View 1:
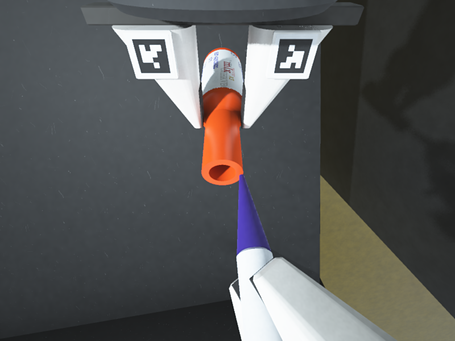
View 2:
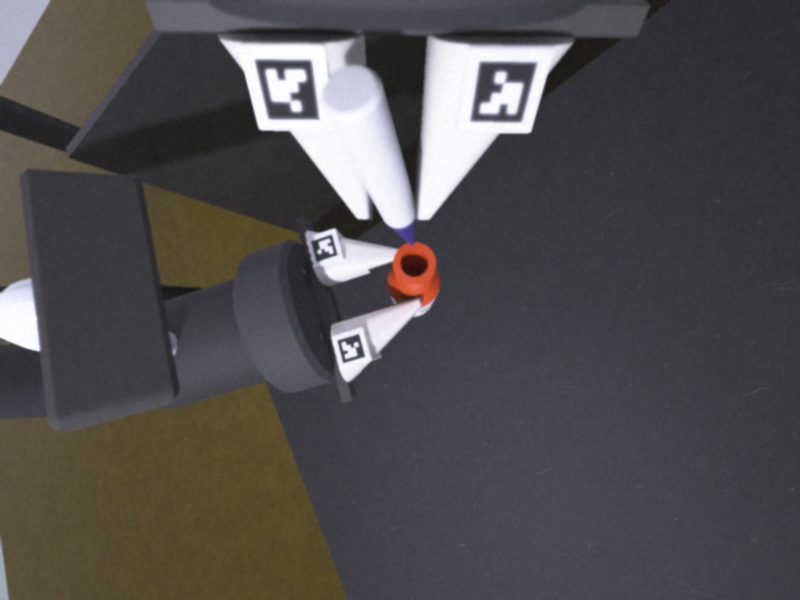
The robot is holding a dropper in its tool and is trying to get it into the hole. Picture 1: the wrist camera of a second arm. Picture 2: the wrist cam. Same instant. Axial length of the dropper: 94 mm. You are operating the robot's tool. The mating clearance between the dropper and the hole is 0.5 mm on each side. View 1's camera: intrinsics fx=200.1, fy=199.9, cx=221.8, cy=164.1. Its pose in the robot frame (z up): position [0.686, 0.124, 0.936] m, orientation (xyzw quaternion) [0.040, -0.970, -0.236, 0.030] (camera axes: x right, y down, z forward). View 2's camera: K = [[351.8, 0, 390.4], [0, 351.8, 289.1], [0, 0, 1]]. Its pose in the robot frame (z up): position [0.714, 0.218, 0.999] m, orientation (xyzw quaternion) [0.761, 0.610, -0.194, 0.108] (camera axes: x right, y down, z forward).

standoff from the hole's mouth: 0.3 mm
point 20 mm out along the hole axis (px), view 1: (222, 213)
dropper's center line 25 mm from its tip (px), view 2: (403, 223)
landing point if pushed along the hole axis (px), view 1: (241, 175)
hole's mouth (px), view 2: (414, 263)
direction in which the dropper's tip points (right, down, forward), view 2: [0.18, 0.16, 0.97]
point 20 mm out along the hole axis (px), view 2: (414, 251)
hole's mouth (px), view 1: (222, 173)
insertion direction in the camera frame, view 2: [0.06, 0.16, 0.99]
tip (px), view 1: (241, 175)
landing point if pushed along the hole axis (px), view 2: (411, 243)
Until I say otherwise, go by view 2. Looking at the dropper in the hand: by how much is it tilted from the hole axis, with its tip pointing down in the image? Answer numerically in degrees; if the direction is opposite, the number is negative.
1
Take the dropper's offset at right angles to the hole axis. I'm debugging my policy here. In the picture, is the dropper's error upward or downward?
Upward
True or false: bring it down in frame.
True
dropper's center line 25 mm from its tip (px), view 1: (249, 224)
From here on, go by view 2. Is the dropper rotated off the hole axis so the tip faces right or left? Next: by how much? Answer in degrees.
7° right
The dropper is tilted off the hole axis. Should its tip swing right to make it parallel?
no
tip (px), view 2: (411, 243)
